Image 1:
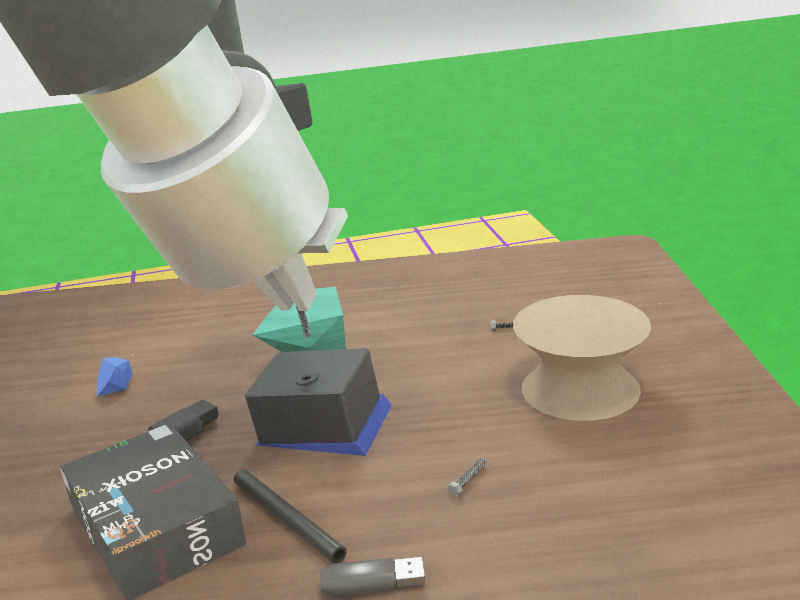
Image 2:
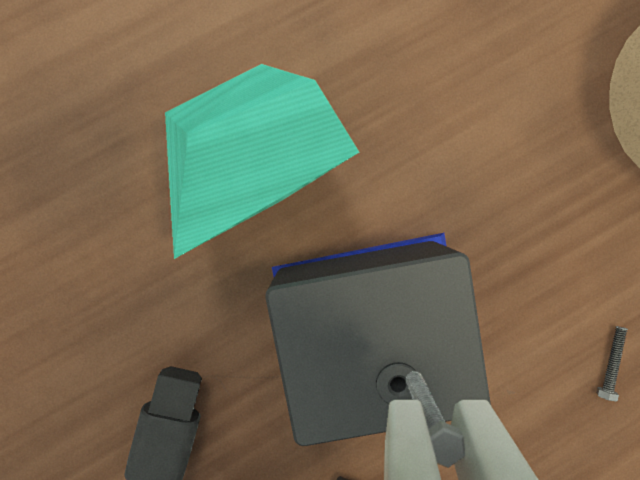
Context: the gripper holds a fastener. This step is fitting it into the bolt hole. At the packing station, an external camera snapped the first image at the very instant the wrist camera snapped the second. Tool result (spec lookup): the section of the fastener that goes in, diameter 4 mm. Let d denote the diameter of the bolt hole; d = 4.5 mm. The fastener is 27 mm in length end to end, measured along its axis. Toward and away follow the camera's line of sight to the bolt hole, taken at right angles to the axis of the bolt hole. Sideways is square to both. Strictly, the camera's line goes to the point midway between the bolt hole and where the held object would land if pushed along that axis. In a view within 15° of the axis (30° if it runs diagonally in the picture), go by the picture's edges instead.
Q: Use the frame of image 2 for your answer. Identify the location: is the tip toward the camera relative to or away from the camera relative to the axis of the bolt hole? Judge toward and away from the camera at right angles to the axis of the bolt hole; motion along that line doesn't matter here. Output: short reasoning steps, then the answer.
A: Image 2: tip at (414, 379), bolt hole at (398, 385)
Image 1: tip at (308, 336), bolt hole at (306, 377)
Let g be the gap along the axis, d the offset away from image 2's camera, and s the offset to the right in image 2
s ≈ 4.1 mm
In image 2 it looks -0.1 mm out along the axis: 0.45 g + 0.89 d - 0.03 s = -0.1
In image 1 it looks 20.4 mm out along the axis: 0.9 g - 0.43 d - 0.11 s = 20.4
Solving: g = 18.7 mm, d = -9.4 mm
Answer: Toward
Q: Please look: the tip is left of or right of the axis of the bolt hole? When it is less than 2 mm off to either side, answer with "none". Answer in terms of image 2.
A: Right
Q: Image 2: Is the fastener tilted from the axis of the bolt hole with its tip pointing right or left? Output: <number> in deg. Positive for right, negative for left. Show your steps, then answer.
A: Tip at (414, 379)
20 mm back along its center line: (435, 425)
If it were straight, that would be at (437, 426)
The difference has a component of 2.0 px left
At about 5.5 px/mm, that's 2.0 / 5.5 = 0.4 mm
Its back end leans asin(0.4 / 20) = 1° that way, so its tip points right
Answer: 1
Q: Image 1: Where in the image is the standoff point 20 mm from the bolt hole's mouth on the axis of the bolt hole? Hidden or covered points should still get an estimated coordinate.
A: (297, 343)
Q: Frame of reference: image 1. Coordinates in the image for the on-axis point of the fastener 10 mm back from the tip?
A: (303, 319)
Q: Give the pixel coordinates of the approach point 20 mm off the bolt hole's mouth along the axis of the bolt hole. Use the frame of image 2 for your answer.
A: (414, 424)
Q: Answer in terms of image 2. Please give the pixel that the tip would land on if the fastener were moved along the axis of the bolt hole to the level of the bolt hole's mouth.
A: (399, 349)
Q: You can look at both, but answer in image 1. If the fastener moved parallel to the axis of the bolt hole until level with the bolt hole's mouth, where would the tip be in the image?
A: (316, 367)
